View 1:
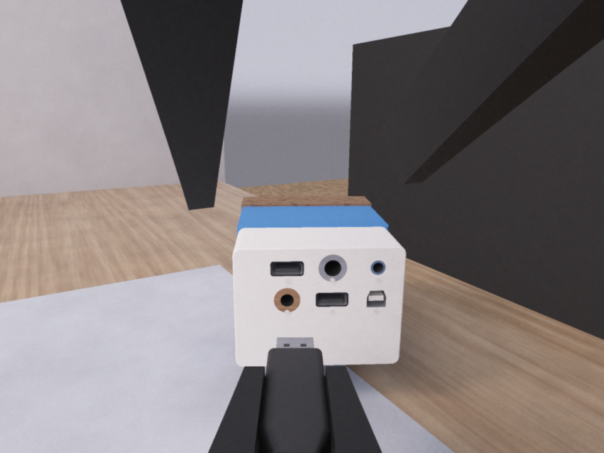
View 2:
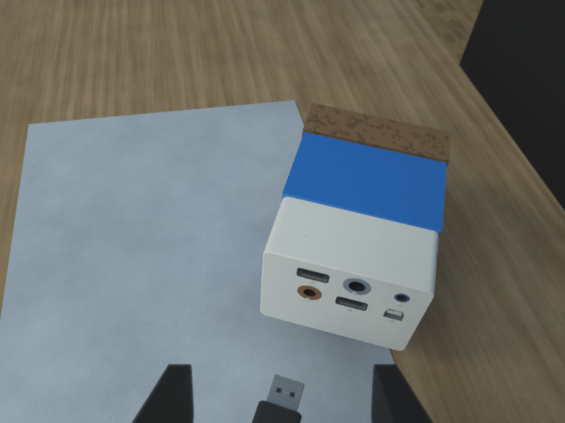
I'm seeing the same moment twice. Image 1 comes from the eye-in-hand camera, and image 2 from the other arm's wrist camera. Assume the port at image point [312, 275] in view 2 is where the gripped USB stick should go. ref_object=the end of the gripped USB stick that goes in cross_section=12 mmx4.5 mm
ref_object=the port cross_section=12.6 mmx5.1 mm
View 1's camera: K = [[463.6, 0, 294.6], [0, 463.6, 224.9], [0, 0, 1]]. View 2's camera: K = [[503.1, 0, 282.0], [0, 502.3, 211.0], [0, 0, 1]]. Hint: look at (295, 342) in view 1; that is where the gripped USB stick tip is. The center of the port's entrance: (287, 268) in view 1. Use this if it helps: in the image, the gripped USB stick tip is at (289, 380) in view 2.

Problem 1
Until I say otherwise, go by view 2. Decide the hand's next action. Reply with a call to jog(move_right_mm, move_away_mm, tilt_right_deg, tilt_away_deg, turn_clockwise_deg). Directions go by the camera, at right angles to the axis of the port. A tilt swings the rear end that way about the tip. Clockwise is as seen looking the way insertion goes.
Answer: jog(-1.7, -10.4, 3, 0, 0)
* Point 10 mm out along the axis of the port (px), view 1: (287, 277)
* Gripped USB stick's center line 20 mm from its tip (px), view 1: (295, 376)
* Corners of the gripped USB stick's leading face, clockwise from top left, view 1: (276, 336), (313, 336), (313, 349), (276, 349)
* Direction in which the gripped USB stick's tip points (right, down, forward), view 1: [0.00, -0.24, 0.97]
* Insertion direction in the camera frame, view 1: [-0.05, -0.25, 0.97]
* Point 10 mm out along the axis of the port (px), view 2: (307, 295)
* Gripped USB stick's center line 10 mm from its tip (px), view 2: (281, 405)
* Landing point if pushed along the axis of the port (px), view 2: (313, 289)
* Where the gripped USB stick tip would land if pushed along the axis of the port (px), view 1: (290, 292)
